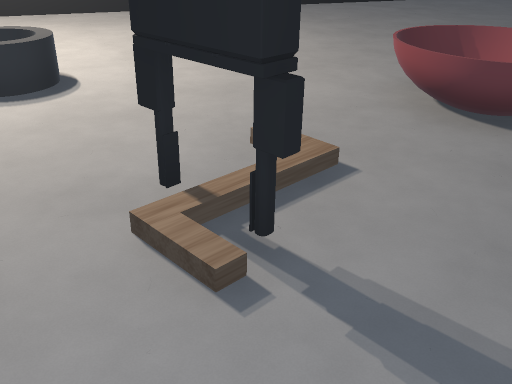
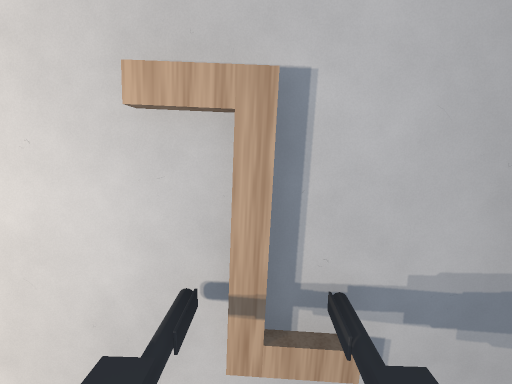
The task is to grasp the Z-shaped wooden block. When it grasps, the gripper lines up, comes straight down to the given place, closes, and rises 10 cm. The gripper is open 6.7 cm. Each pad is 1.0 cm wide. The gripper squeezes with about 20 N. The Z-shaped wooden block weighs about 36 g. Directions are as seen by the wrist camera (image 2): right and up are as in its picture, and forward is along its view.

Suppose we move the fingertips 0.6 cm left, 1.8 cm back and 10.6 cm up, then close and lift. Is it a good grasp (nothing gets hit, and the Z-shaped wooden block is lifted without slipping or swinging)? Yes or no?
No

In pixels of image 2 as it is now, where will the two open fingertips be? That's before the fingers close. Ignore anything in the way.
(176, 79) and (325, 79)

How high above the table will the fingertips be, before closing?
0.8 cm

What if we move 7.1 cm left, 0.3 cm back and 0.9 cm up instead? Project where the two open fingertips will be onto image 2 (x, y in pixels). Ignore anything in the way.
(56, 281) and (187, 284)

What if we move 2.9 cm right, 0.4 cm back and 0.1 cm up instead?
(254, 298) and (388, 301)
